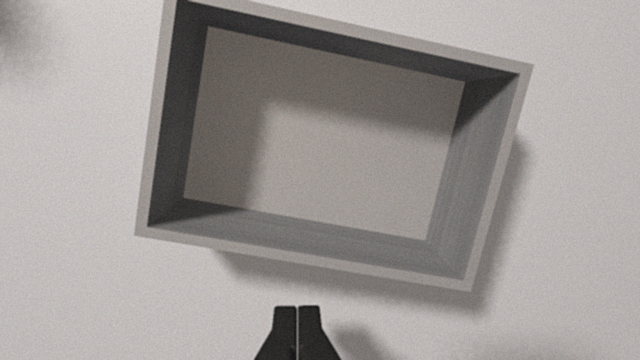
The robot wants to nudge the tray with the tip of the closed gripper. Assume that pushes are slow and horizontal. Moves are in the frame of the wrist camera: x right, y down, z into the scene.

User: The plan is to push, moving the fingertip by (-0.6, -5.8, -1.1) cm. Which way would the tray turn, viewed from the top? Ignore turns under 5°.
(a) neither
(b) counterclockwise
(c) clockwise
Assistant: c
